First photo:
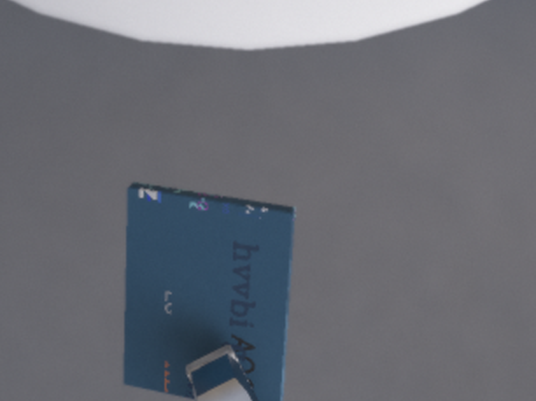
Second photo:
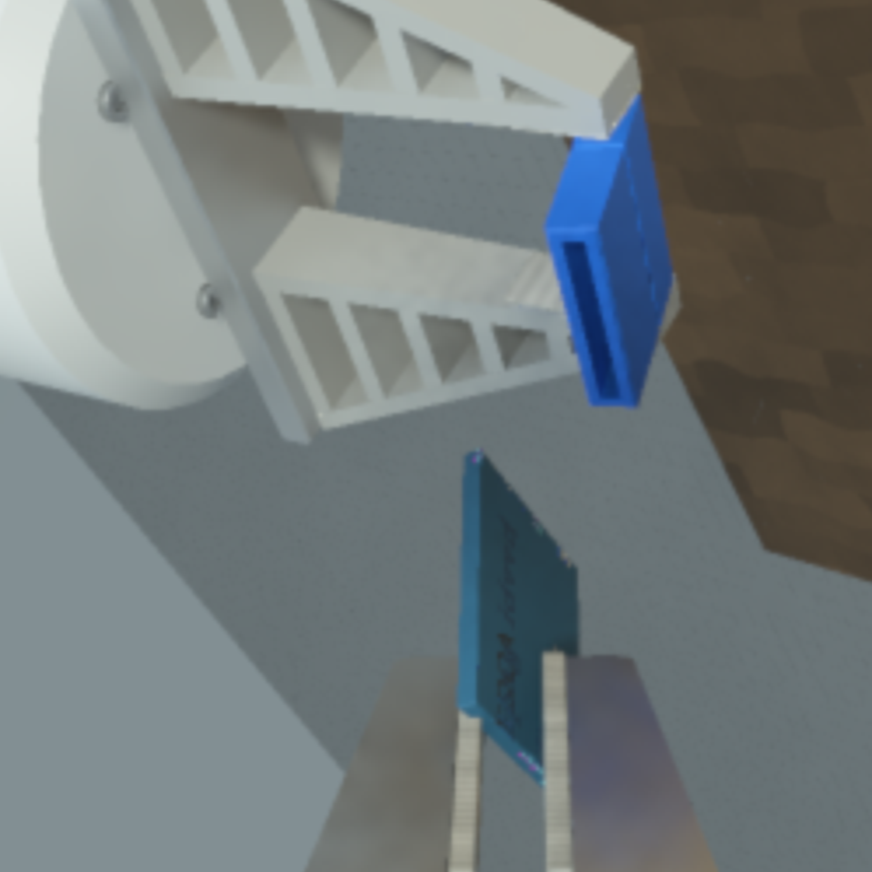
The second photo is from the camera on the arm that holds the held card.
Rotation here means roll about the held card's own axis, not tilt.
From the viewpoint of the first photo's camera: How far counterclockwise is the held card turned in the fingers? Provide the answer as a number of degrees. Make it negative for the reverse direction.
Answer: -26
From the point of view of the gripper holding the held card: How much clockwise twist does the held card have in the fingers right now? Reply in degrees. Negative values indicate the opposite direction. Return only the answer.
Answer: -26
